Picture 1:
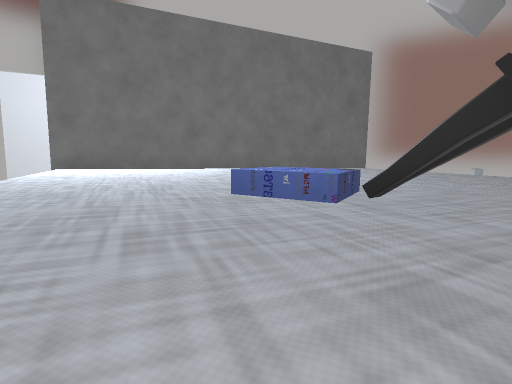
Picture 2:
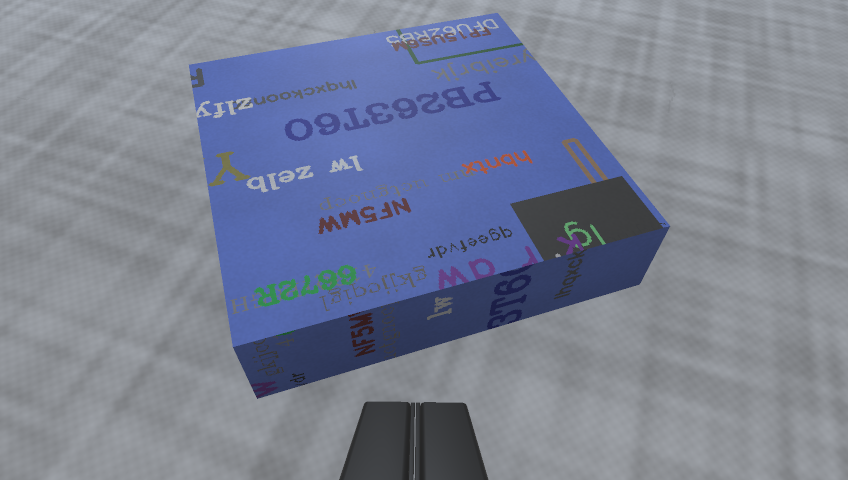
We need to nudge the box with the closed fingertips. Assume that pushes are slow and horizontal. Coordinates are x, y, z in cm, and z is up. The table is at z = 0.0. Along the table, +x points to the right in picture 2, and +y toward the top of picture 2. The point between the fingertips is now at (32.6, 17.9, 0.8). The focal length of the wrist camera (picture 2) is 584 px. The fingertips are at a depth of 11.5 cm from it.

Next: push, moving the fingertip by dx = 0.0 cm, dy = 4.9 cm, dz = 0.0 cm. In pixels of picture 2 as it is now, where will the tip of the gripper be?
(417, 239)

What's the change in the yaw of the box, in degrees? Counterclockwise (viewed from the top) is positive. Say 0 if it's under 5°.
0
